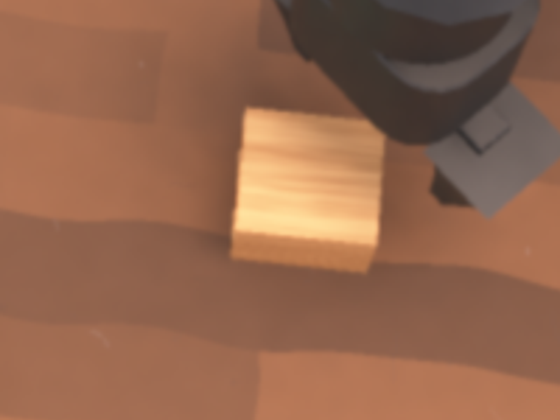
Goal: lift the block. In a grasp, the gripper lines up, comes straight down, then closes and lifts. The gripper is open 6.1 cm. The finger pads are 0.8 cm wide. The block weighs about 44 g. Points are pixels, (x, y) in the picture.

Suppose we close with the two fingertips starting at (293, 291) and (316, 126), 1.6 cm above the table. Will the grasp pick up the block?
Yes
